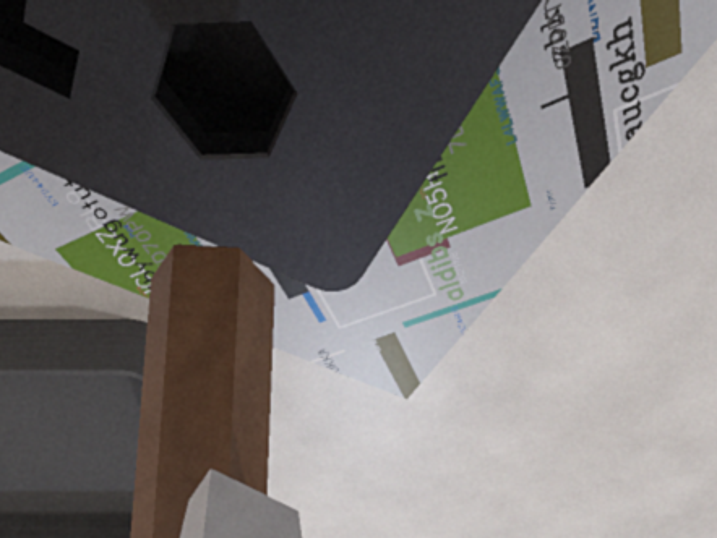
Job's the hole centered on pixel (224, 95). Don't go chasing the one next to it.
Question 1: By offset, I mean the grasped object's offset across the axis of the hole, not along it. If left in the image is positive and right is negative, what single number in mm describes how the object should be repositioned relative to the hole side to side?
+2 mm

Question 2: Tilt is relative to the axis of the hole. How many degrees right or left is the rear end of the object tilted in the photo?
4.1° right.

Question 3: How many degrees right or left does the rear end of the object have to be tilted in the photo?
4.1° left.

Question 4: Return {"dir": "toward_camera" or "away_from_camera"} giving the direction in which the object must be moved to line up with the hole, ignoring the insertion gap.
{"dir": "toward_camera"}

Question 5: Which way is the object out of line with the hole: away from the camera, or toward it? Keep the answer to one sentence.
It is out of line away from the camera.

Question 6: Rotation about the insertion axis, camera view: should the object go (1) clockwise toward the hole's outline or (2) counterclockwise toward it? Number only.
2

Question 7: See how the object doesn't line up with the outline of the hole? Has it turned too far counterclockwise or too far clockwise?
clockwise

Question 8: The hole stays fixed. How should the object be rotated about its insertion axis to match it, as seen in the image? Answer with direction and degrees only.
counterclockwise 5.9 degrees

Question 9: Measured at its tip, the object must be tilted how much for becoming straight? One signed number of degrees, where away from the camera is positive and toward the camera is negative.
+16.1°

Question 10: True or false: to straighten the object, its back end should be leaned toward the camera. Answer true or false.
true
